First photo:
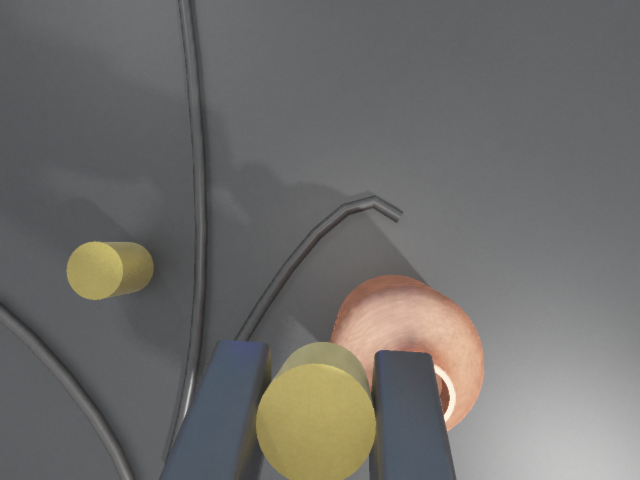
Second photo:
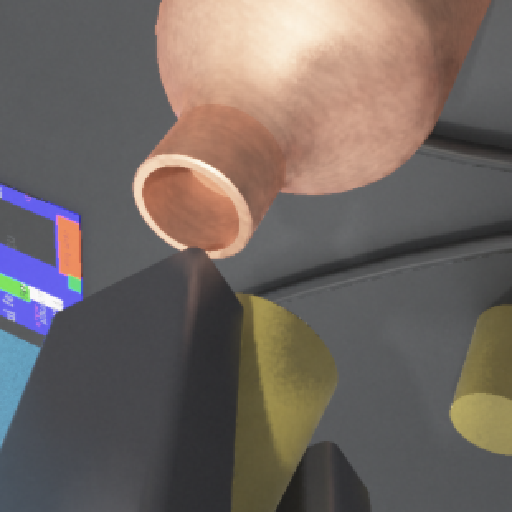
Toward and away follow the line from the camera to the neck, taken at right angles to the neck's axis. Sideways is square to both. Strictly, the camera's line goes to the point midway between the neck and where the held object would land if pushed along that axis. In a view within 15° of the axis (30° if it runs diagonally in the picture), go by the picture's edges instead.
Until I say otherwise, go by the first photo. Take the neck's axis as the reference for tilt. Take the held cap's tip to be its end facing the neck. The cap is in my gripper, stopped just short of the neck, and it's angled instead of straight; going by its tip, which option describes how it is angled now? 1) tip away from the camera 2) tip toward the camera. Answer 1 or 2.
1
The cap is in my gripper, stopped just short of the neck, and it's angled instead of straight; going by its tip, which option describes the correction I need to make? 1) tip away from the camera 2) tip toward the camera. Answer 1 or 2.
2
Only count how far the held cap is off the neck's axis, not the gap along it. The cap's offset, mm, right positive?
-23.5 mm
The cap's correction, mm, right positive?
23.5 mm
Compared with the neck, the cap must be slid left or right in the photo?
Right
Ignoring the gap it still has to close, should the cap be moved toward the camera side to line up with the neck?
No
